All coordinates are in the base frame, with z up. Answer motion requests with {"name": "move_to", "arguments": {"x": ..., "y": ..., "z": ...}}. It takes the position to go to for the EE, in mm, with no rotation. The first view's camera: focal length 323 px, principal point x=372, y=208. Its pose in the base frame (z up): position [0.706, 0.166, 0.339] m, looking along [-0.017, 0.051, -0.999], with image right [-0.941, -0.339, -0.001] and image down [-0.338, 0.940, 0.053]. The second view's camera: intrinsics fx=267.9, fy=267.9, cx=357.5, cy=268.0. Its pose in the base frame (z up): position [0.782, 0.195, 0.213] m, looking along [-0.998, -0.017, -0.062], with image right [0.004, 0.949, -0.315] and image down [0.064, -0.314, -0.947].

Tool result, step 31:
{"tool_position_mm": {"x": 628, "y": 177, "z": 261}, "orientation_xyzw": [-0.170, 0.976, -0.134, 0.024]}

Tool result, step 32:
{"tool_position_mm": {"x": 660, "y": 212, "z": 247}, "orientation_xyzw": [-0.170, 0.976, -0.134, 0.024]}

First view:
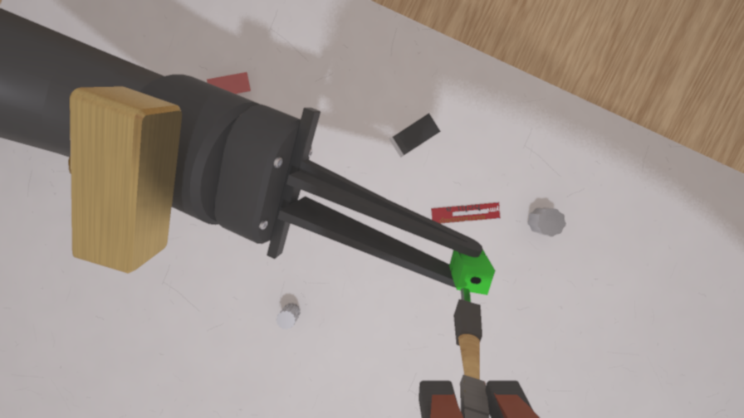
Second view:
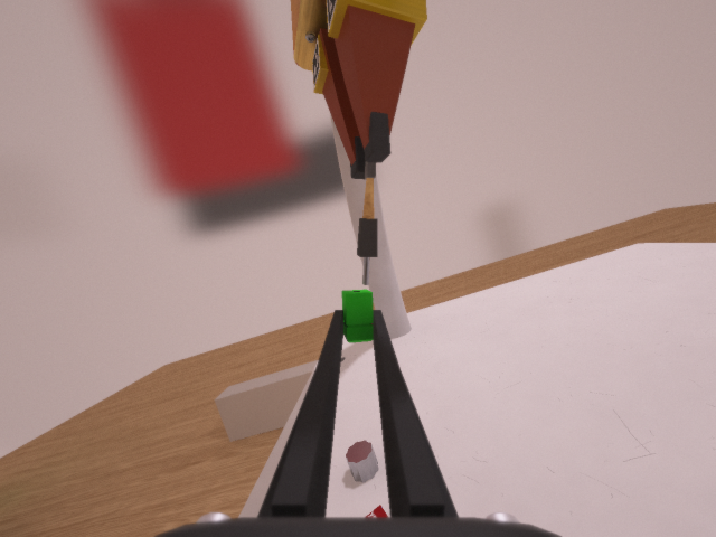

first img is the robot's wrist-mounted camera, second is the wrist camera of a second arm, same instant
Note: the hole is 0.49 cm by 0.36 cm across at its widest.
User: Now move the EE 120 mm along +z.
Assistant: {"name": "move_to", "arguments": {"x": 660, "y": 212, "z": 367}}
